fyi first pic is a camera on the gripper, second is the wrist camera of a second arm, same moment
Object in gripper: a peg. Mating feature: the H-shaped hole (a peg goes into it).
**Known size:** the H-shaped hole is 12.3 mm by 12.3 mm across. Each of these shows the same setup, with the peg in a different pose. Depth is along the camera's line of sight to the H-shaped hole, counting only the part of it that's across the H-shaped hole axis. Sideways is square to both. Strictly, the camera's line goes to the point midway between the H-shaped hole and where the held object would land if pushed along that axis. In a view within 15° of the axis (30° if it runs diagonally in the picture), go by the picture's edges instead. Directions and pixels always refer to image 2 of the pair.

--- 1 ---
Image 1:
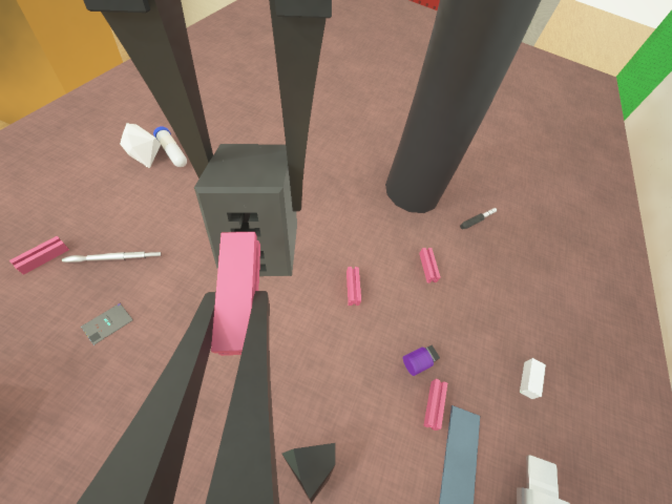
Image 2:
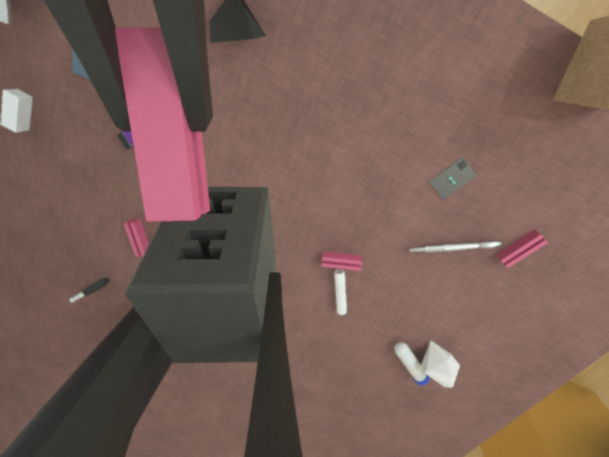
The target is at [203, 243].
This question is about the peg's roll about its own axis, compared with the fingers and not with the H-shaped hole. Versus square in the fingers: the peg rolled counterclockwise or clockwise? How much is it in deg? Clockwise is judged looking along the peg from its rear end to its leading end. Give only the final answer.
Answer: 0°

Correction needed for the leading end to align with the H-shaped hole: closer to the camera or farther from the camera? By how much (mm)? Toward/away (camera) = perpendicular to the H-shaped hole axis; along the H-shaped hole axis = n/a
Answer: Farther, 2 mm

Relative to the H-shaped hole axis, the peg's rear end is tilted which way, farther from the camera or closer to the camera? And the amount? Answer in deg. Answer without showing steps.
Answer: Farther, 27°

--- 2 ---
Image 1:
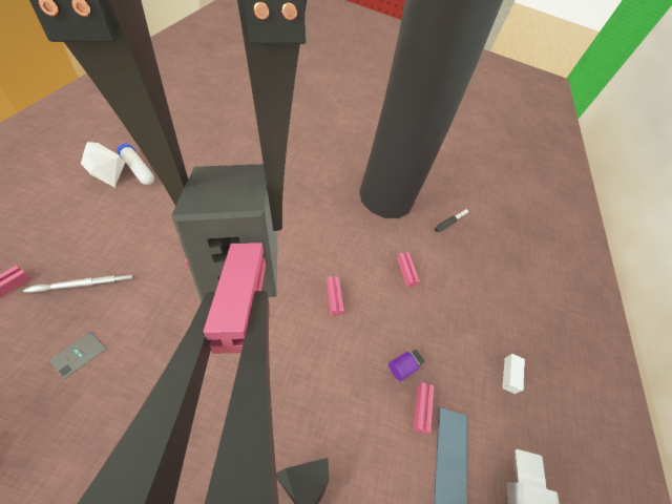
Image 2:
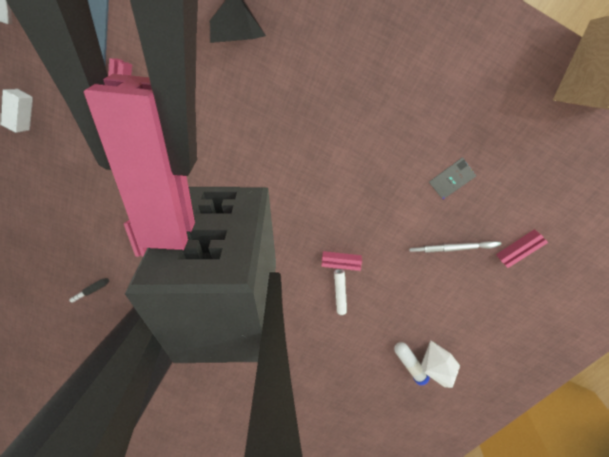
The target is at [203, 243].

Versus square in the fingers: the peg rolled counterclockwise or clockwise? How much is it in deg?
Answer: 0°

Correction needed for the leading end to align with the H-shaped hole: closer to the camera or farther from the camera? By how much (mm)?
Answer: Closer, 5 mm

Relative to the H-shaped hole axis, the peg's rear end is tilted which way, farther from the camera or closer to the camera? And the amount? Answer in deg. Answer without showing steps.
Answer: 0°

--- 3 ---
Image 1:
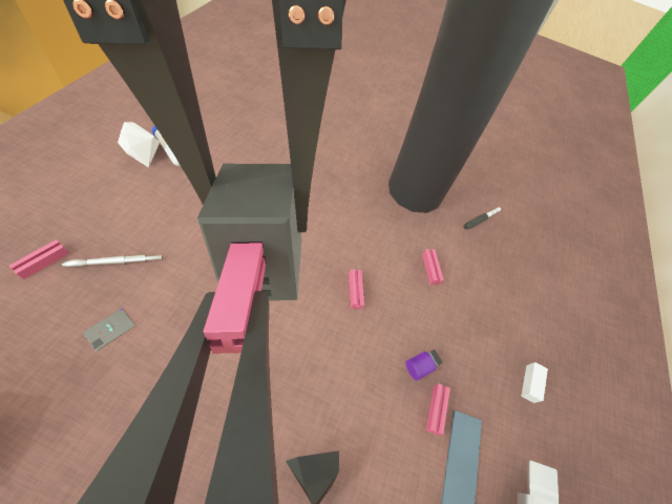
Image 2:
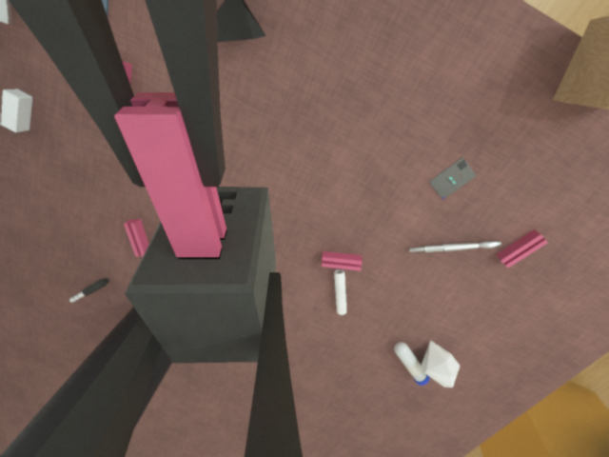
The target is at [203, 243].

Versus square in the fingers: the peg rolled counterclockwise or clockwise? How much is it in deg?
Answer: 0°

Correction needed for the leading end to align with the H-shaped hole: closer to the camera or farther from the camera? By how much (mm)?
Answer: 0 mm

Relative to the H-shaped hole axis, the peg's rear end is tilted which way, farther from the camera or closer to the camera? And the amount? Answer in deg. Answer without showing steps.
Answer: 0°

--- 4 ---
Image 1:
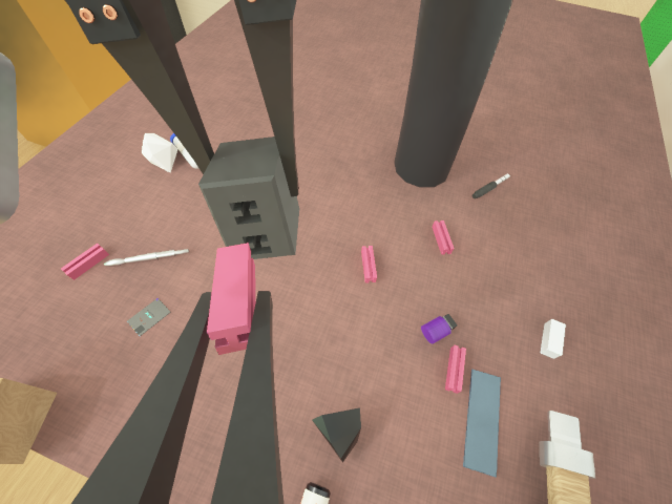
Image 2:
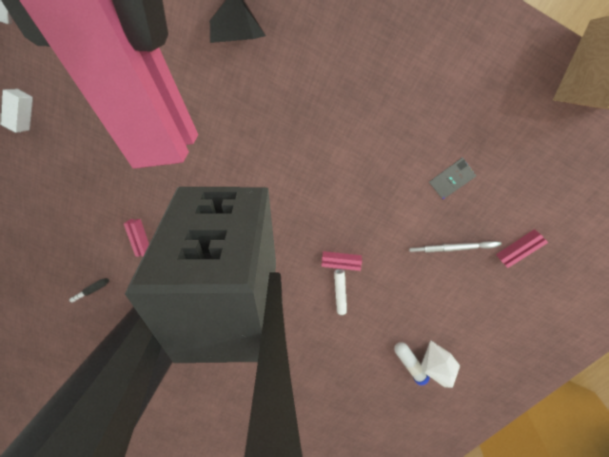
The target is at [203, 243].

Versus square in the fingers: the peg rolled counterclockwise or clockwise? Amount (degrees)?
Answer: Counterclockwise, 5°

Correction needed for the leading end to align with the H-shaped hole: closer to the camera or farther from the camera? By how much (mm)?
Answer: Closer, 1 mm

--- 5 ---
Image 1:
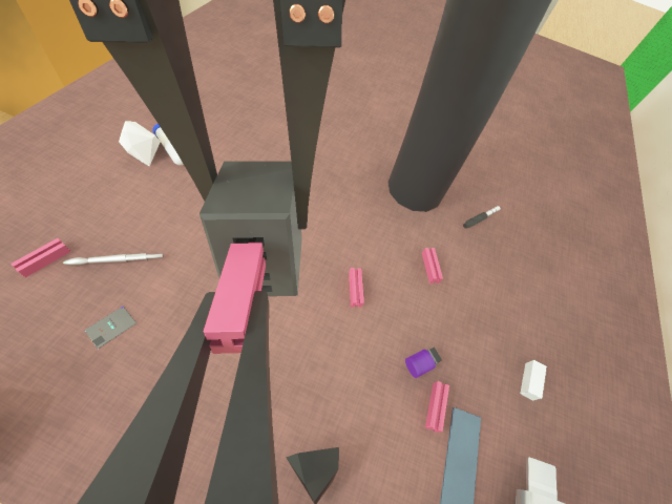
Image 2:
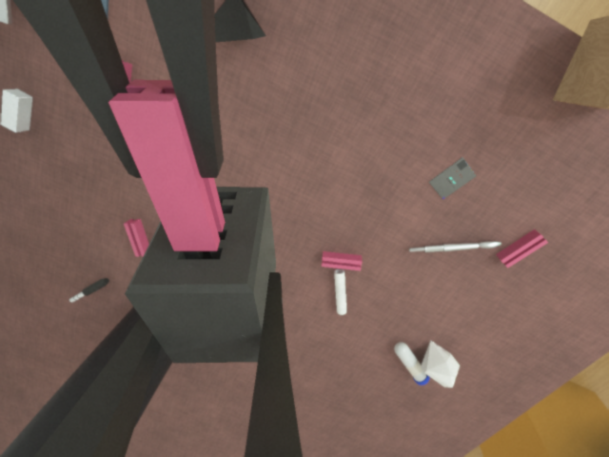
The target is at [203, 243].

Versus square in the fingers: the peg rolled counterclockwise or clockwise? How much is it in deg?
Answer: 0°

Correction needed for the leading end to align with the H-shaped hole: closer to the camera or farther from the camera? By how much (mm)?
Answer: 0 mm

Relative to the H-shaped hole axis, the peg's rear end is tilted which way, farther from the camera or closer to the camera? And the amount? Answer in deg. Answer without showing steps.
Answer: 0°

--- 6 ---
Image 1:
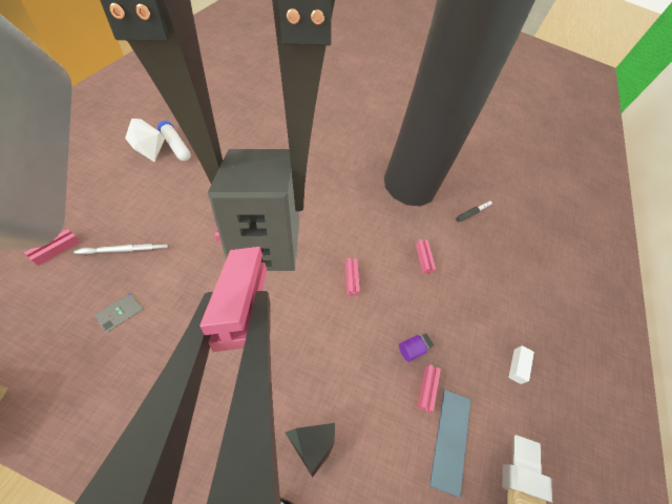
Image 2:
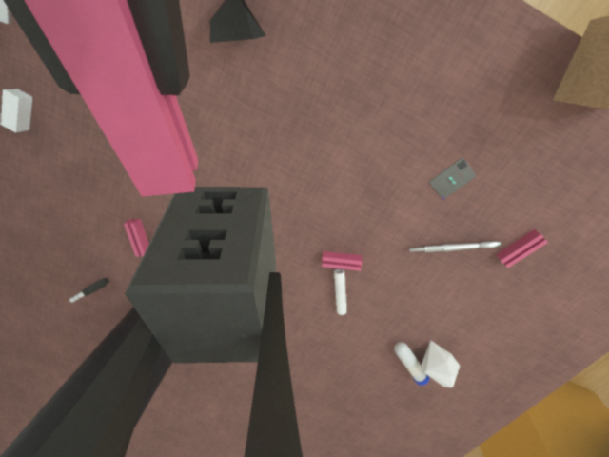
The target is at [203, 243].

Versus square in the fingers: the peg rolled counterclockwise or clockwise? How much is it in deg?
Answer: Counterclockwise, 7°

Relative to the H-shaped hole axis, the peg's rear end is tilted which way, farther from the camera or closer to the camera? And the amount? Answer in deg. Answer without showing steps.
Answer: Closer, 7°
